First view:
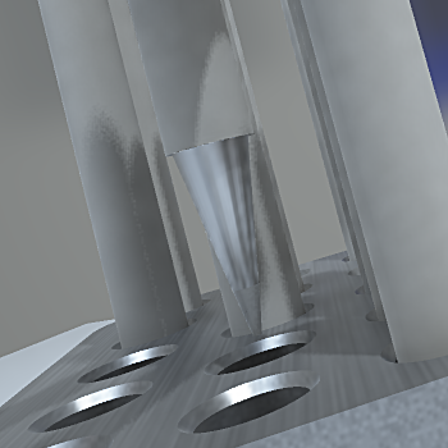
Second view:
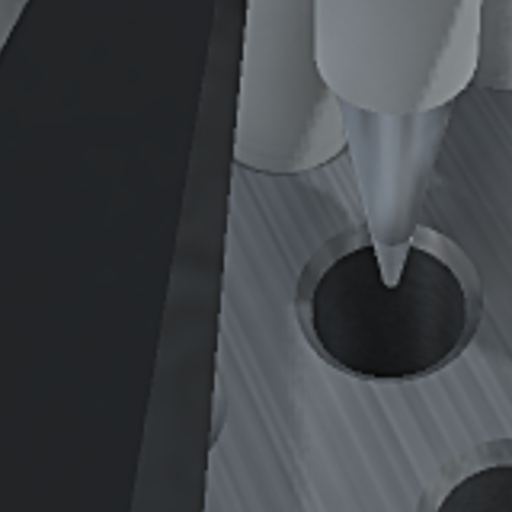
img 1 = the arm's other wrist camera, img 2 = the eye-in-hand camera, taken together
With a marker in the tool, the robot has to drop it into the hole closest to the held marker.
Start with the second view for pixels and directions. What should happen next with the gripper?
It's lined up and straight, so push it straight in.
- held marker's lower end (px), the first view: (257, 334)
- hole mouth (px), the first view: (261, 351)
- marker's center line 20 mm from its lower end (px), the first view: (221, 190)
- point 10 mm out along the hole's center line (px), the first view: (242, 278)
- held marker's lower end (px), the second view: (390, 280)
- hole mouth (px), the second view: (389, 298)
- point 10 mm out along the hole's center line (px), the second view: (390, 217)
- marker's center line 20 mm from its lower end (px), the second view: (395, 110)
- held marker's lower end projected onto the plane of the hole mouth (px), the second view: (390, 298)
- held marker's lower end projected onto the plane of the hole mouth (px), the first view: (262, 351)
